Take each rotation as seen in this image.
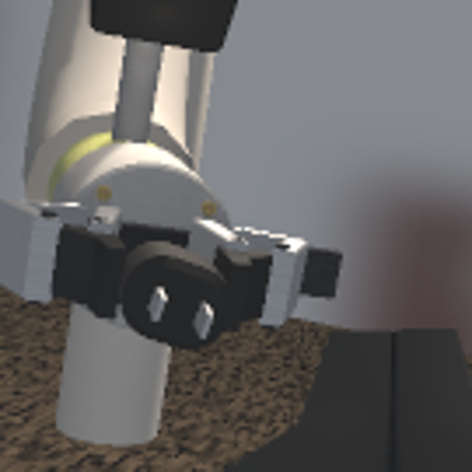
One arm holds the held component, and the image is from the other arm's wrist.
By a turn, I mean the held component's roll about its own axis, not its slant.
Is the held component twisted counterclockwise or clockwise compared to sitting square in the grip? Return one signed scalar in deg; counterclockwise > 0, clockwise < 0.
-13
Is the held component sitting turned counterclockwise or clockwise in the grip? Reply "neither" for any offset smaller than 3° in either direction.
clockwise
